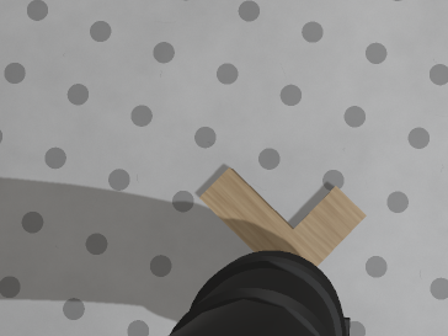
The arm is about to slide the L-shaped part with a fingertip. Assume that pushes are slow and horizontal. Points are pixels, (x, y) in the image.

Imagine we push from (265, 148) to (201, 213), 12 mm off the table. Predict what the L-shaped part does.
It slides, and turns counterclockwise by about 35° (seen from above).
